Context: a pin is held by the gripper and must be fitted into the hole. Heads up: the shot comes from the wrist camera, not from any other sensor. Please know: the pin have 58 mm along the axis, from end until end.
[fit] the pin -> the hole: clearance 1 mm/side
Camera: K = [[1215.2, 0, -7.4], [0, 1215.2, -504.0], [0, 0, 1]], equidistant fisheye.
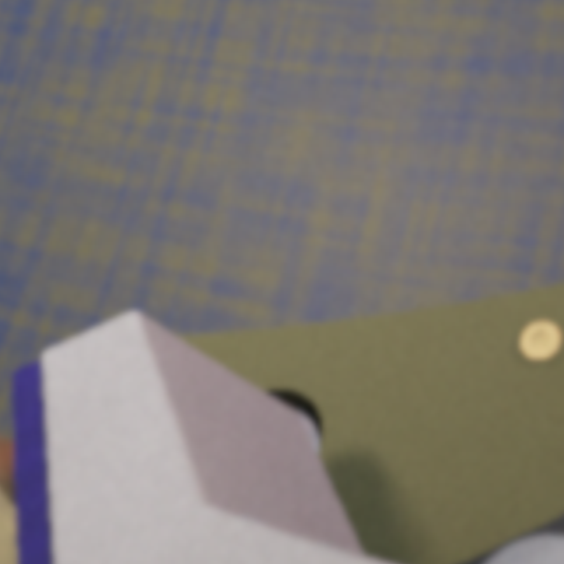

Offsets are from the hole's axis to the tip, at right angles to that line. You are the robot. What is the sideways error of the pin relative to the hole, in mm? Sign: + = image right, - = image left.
+4.0 mm
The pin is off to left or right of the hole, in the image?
Right
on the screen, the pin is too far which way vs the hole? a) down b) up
a
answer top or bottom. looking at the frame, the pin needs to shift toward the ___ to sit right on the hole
top
